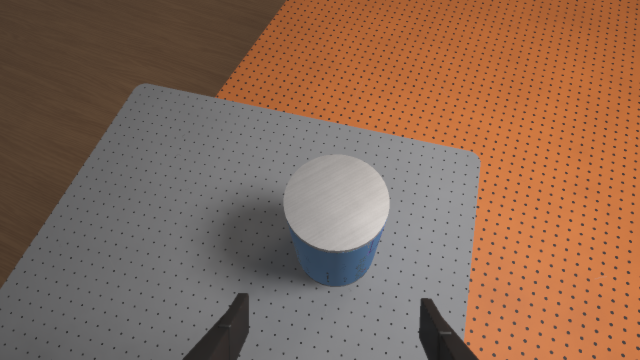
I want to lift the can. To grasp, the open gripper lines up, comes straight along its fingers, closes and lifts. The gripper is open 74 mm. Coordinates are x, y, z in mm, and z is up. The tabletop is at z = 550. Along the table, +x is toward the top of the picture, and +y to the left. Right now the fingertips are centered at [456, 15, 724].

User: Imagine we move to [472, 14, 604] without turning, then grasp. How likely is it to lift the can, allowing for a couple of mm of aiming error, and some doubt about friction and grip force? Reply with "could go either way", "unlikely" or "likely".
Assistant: unlikely
